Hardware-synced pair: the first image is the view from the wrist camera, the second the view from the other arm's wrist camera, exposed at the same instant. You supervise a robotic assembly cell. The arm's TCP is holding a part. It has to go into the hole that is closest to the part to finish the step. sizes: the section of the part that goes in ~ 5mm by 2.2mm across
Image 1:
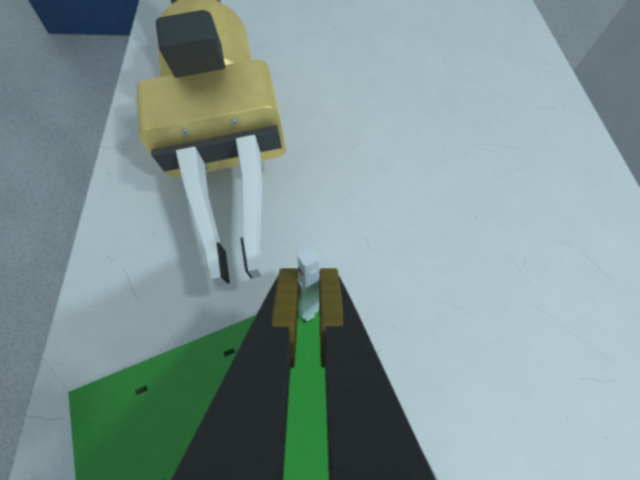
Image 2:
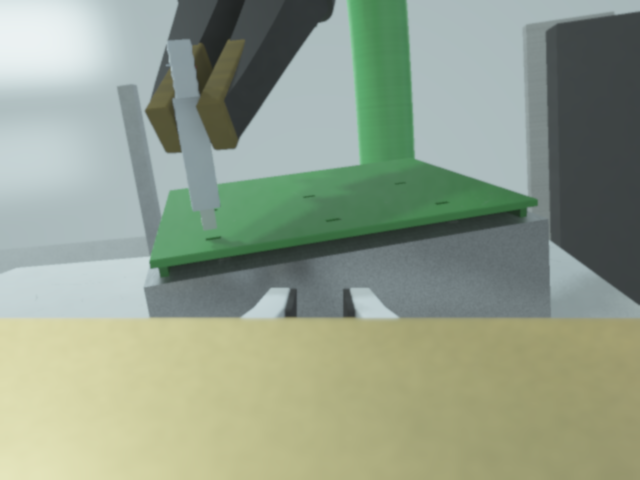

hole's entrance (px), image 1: (307, 318)
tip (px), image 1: (309, 317)
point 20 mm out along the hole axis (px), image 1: (306, 303)
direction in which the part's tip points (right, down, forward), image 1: [-0.02, 0.55, 0.83]
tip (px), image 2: (210, 228)
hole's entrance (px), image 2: (213, 238)
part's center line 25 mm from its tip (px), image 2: (198, 160)
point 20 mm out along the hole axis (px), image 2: (204, 184)
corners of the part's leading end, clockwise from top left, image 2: (202, 229), (216, 226), (217, 228), (203, 230)
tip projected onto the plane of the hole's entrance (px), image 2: (211, 237)
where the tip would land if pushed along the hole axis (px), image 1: (309, 320)
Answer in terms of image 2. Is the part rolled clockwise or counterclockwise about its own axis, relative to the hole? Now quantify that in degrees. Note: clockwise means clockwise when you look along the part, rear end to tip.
Unclear from this view: probably between 3 deg clockwise and 25 deg counterclockwise. A closer look or another angle would help.
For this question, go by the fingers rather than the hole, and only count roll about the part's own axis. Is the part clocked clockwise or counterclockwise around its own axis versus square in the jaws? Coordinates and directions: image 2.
counterclockwise
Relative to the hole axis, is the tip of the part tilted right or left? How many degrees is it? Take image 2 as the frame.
0 deg
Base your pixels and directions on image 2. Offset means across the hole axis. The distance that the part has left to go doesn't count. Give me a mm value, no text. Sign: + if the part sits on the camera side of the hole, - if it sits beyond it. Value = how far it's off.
-1.3
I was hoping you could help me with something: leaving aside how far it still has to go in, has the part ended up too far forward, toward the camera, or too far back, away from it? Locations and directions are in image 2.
back
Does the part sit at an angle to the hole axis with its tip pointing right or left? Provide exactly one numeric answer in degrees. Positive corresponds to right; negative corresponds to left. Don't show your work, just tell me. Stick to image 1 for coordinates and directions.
0
